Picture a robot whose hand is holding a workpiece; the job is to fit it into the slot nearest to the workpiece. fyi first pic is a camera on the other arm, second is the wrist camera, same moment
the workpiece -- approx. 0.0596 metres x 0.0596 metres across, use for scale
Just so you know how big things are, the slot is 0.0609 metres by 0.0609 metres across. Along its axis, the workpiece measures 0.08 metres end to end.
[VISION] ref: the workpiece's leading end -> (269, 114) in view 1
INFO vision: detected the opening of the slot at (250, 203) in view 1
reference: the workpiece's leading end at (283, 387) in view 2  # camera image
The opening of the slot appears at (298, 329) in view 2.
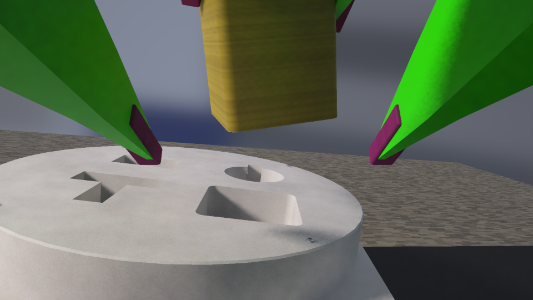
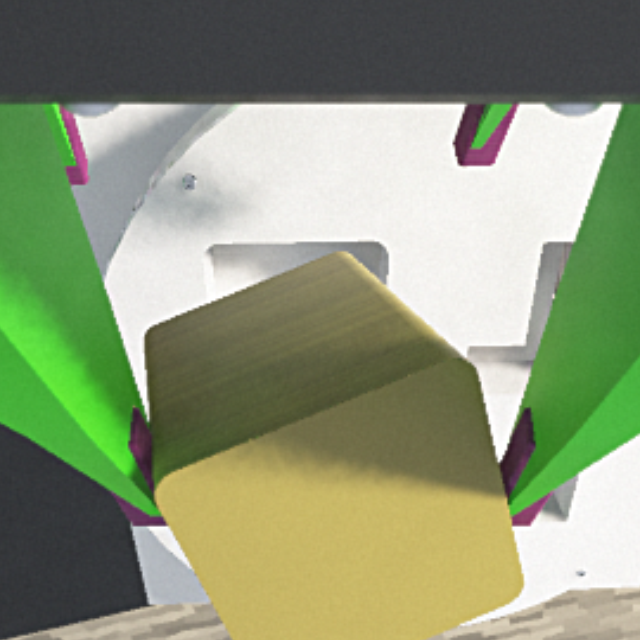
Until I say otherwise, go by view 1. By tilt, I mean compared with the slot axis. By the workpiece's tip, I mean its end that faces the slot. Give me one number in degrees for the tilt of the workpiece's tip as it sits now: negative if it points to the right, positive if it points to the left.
-11°
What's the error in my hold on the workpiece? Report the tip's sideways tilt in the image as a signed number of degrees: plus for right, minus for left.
11°
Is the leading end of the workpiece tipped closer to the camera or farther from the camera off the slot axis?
Farther
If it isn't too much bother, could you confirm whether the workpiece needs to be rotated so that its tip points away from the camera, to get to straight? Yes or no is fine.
No
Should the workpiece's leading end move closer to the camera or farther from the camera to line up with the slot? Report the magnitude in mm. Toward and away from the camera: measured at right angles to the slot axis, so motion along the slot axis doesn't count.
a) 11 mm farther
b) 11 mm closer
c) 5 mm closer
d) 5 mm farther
a
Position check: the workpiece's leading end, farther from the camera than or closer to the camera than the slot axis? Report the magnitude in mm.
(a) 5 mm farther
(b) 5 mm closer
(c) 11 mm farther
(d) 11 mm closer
d
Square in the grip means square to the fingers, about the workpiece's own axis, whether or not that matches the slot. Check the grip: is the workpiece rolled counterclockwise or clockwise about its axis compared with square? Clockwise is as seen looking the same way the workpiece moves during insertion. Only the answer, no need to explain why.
Counterclockwise
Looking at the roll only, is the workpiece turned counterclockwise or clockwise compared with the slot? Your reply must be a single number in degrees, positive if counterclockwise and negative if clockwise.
17
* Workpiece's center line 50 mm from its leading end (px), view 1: (263, 23)
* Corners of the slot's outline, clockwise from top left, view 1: (209, 185), (294, 194), (303, 226), (193, 214)
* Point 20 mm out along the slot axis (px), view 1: (254, 172)
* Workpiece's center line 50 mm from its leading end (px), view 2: (324, 472)
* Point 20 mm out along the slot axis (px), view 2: (299, 356)
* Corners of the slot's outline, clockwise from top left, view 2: (201, 244), (389, 240), (382, 401), (219, 406)
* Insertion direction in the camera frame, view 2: [-0.05, -0.63, 0.78]
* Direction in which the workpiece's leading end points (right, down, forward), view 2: [-0.24, -0.50, 0.83]
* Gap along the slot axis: 58 mm
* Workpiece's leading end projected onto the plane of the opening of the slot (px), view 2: (283, 300)
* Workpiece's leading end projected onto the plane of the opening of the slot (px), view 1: (258, 209)
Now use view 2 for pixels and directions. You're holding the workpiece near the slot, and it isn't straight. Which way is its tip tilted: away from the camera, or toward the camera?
away
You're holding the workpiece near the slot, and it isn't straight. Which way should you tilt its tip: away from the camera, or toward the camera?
toward
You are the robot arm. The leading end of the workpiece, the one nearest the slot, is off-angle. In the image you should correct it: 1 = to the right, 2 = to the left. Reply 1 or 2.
1
